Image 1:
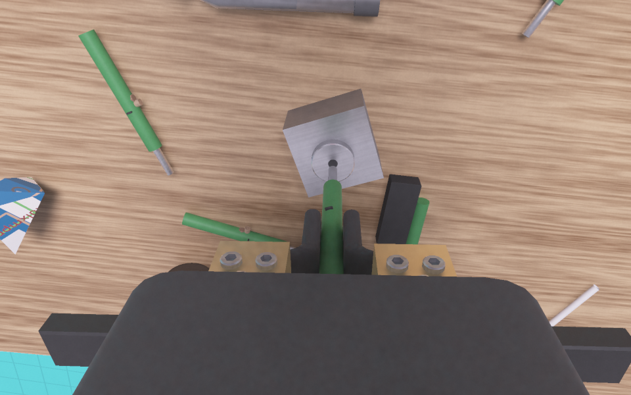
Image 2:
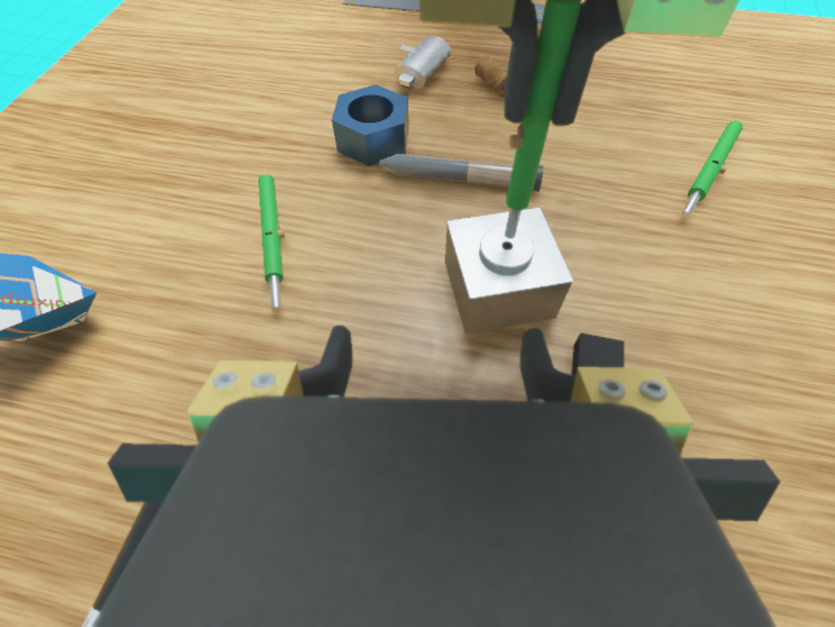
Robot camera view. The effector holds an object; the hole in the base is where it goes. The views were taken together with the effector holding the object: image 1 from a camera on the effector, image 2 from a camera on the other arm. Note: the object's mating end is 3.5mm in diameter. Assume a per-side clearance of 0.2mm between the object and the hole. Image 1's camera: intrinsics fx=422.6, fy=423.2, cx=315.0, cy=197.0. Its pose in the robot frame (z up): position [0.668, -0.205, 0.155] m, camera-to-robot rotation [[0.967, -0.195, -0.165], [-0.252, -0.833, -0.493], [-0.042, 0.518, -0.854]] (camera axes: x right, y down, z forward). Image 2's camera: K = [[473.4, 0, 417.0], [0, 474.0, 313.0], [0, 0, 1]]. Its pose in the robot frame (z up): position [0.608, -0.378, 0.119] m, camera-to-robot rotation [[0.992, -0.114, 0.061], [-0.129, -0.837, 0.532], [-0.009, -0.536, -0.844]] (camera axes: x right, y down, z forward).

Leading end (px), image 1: (332, 169)
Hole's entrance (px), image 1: (332, 163)
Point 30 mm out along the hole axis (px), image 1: (332, 202)
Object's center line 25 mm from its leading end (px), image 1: (332, 202)
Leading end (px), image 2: (509, 235)
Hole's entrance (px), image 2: (507, 245)
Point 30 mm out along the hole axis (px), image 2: (523, 173)
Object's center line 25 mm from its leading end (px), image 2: (524, 173)
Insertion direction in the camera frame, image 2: [0.01, 0.54, 0.84]
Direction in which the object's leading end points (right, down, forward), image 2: [0.01, 0.54, 0.84]
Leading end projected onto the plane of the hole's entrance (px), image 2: (507, 245)
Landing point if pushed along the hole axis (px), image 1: (332, 163)
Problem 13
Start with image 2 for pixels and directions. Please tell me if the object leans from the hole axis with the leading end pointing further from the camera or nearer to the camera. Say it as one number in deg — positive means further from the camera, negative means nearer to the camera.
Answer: 0
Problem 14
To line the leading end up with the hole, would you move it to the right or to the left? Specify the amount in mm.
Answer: 0.0 mm
